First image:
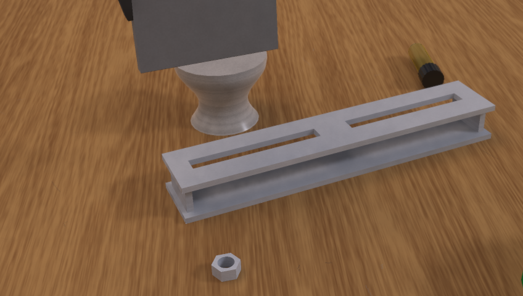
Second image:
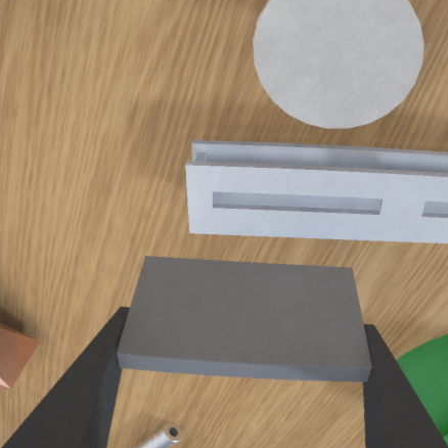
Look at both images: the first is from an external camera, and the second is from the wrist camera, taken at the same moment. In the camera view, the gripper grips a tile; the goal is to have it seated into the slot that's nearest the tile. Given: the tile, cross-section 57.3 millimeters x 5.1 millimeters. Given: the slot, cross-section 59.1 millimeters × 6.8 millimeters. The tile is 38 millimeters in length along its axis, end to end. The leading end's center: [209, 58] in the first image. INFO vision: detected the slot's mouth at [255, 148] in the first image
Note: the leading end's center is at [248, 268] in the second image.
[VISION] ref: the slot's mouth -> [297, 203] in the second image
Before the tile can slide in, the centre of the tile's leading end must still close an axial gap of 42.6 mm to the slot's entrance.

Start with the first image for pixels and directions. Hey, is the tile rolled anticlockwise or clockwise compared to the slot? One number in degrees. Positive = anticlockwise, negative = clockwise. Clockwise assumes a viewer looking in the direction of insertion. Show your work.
Across its leading end, its midline runs from [139, 71] to [276, 47]
Matched to the slot, that would run from [140, 72] to [275, 46]
So it's rolled about 2° clockwise
Answer: -2
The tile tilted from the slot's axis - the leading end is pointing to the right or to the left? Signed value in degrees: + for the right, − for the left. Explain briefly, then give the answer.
Leading end at [209, 58]
20 mm back along its center line: [205, 10]
If it were straight, that would be at [205, 11]
The difference has a component of 0.3 px to the left
At about 2.58 px/mm, that's 0.3 / 2.58 = 0.1 mm
Its back end leans asin(0.1 / 20) = 0° that way
Answer: 0
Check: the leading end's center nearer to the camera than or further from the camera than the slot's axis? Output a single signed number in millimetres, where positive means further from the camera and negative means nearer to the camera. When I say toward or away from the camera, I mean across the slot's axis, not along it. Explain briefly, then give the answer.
The first image: leading end at [209, 58], slot at [255, 148]
The second image: leading end at [248, 268], slot at [297, 203]
Let g be the gap along the axis, d the offset away from the first image's camera, and s the offset to the right in the first image
s ≈ -16.5 mm
In the first image it looks 36.7 mm out along the axis: 0.85 g + 0.53 d + 0.02 s = 36.7
In the second image it looks 17.5 mm out along the axis: 0.57 g - 0.74 d + 0.35 s = 17.5
Solving: g = 42.7 mm, d = 1.4 mm
Answer: 1.4
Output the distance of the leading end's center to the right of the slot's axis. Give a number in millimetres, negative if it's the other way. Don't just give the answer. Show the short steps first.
Leading end at [209, 58], slot at [255, 148]
Gap along the axis ≈ 42.6 mm
Pushed straight in, it lands at [217, 148]
Its miss has a component of 38.3 px to the left
Scale that way ≈ 2.32 px/mm
Offset = 38.3 / 2.32 = 16.5 mm
Answer: -16.5
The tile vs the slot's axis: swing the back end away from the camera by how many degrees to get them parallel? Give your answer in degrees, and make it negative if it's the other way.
-5
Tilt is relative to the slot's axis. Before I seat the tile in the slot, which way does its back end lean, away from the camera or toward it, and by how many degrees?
Away from the camera, by 5 degrees.
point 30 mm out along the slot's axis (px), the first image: [252, 85]
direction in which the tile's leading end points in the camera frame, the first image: [0.05, 0.89, 0.46]
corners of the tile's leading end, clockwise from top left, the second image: [145, 255], [352, 267], [349, 281], [146, 269]
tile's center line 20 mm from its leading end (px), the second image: [246, 317]
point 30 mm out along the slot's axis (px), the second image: [300, 260]
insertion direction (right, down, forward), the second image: [0.07, -0.60, 0.79]
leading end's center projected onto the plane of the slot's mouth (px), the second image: [254, 185]
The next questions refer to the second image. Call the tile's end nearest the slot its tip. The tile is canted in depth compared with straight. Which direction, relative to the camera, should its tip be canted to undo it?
Toward the camera
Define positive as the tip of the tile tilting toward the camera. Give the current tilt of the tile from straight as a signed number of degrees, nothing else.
-4
